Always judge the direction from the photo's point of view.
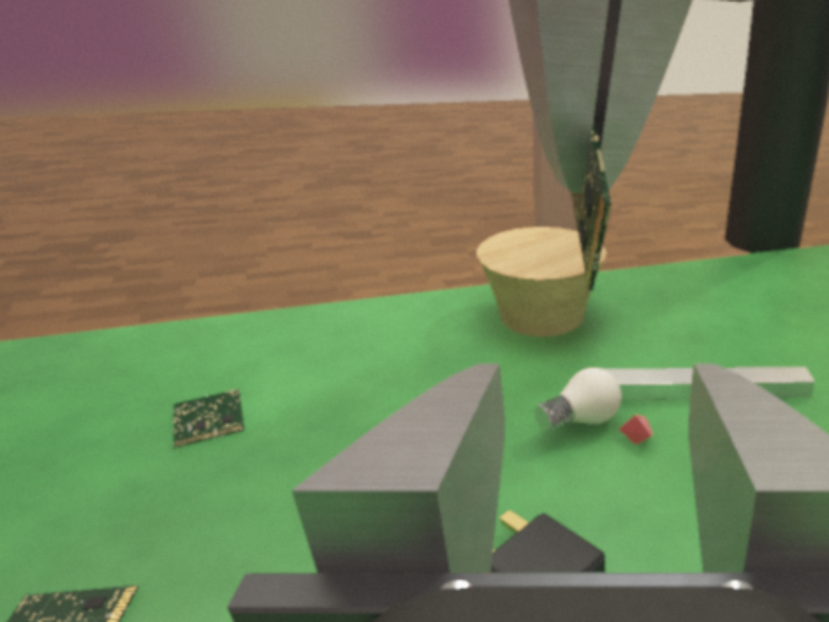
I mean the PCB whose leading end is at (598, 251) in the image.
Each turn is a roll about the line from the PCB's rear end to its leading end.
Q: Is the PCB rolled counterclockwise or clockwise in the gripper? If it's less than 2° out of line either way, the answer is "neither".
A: counterclockwise
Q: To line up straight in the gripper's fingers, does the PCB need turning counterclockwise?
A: no
